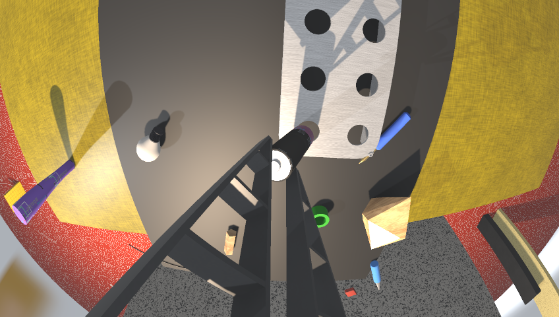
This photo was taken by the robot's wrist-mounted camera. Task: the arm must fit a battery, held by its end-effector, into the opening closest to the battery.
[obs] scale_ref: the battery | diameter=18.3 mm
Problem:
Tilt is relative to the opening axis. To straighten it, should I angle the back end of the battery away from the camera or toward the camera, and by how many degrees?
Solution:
Away from the camera, 14 degrees
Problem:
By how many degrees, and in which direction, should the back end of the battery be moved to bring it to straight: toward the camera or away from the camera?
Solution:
14°, away from the camera
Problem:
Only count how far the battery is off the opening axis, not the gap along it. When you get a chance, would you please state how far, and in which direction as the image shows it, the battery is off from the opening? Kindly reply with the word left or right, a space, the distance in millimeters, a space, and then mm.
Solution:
left 5.3 mm
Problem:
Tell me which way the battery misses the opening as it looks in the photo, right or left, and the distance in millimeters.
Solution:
Left, 5.3 millimeters
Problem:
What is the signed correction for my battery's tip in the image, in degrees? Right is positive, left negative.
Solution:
-14°
